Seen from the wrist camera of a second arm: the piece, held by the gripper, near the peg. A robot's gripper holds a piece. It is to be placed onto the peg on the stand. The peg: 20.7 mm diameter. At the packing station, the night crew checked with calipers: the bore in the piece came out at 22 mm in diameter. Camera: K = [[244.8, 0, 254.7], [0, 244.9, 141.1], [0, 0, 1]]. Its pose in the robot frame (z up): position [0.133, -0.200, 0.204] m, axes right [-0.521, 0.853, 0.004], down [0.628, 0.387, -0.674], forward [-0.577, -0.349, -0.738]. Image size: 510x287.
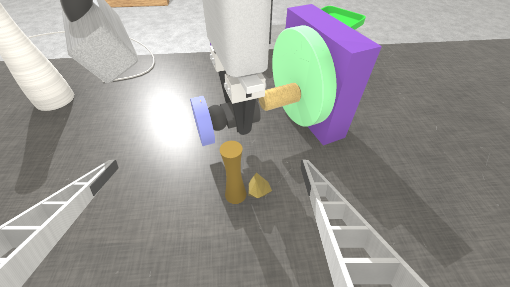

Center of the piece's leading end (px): (255, 108)
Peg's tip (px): (261, 101)
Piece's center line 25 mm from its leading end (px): (232, 114)
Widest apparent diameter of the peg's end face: 17 px
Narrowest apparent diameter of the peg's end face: 6 px
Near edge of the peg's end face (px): (264, 100)
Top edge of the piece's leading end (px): (252, 95)
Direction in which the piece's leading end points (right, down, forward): [0.94, -0.25, 0.24]
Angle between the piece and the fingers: 90°
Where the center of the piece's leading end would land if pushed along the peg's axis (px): (263, 106)
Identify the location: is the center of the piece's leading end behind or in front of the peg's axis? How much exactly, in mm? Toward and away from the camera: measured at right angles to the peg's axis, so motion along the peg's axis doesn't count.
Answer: Unclear from this view: probably between 4.0 mm in front and 9.0 mm behind. I'd look again from closer, or from another side.
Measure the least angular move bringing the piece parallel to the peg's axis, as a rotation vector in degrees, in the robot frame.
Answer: [0, 0, 3]
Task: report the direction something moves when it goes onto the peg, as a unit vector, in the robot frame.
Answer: [-0.82, 0.57, 0.00]
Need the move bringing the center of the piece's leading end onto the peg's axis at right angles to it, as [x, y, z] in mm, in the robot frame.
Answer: [-2.4, -3.4, 3.5]
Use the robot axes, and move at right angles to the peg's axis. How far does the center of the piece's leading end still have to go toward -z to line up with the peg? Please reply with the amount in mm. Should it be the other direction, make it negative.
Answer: -3.5
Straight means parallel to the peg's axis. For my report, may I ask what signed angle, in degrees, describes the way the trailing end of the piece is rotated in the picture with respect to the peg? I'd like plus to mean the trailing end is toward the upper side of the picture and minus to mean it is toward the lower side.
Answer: +2°
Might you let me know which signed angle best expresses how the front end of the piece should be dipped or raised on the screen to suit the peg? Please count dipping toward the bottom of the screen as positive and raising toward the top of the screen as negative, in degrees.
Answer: -2°
